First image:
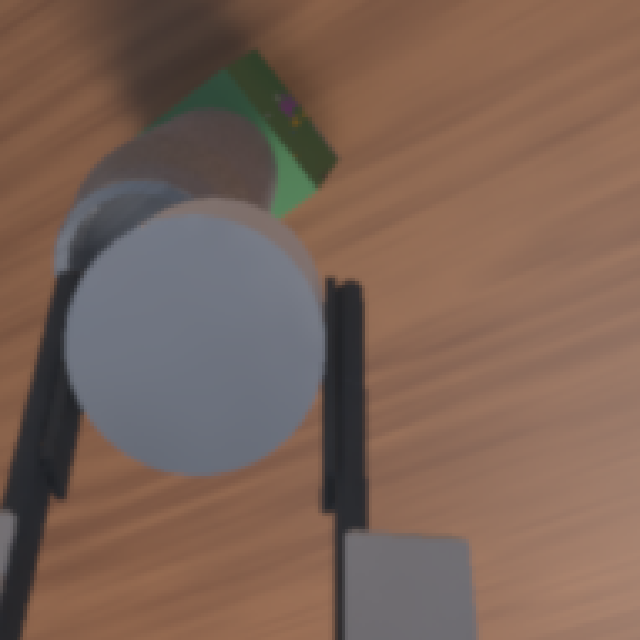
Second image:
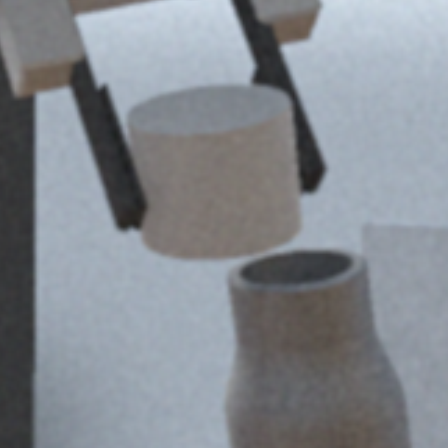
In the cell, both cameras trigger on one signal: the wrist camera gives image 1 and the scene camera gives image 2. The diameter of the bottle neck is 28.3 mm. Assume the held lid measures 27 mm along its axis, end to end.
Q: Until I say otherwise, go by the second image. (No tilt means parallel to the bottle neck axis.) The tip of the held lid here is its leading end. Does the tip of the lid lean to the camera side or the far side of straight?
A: It leans to the far side, by 4°.
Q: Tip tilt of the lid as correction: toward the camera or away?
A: As correction, the tip should be tilted 4° toward the camera.
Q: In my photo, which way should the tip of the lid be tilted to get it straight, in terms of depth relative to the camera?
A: Toward the camera
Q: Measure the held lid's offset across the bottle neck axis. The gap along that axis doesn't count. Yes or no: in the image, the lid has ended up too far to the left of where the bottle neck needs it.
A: Yes
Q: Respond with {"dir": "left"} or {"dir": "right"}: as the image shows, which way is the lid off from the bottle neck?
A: {"dir": "left"}
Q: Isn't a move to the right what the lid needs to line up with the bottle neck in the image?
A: Yes
